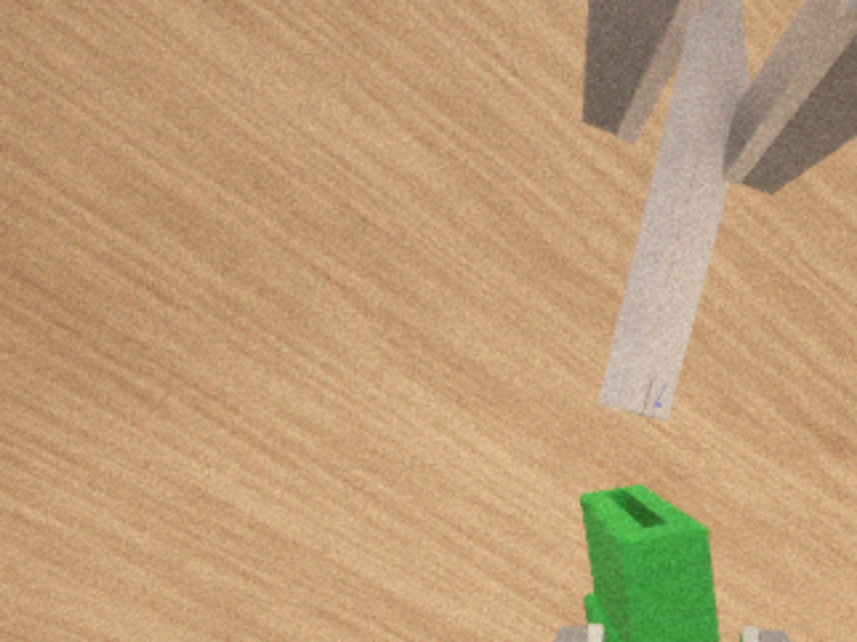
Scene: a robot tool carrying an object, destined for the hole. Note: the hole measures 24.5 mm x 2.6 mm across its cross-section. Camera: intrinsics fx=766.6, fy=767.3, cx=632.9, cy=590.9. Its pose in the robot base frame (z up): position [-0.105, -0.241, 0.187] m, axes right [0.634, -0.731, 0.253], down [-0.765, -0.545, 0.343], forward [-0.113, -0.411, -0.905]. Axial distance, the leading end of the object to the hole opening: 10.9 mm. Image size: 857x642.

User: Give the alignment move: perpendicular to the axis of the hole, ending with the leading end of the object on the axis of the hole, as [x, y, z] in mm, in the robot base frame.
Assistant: [0.1, -1.7, -12.7]
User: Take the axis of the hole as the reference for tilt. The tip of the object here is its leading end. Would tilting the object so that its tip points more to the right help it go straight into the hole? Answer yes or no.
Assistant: yes
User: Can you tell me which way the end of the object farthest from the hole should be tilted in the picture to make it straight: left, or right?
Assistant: Left
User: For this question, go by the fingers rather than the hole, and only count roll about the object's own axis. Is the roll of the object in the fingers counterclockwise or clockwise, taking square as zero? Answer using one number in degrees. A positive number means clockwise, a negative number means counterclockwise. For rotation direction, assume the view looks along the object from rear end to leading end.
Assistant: 27
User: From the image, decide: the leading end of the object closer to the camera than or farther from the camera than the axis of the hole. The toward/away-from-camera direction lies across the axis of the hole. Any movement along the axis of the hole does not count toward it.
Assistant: Closer
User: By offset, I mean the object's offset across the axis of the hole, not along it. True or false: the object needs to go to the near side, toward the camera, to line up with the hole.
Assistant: False
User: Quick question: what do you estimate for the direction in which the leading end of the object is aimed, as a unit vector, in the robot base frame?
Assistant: [-0.90, -0.42, 0.06]
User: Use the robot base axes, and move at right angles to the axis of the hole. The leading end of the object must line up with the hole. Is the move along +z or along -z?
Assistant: -z
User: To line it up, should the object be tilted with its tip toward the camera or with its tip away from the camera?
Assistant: Tilt it 3° with its tip away from the camera.
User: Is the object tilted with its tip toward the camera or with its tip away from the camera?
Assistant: It's tilted 3° with its tip toward the camera.
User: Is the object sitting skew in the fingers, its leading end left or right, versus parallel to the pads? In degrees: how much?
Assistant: 0°
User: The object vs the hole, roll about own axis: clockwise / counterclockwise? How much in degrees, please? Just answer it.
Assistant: 22° clockwise
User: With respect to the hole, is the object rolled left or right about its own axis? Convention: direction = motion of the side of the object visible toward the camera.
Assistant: Left
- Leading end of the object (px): (638, 414)
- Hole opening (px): (633, 506)
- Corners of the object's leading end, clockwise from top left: (597, 404), (649, 416), (667, 421), (623, 410)
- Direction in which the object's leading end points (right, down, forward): [-0.25, 0.94, 0.22]
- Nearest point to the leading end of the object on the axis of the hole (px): (620, 408)
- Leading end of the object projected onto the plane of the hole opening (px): (652, 528)
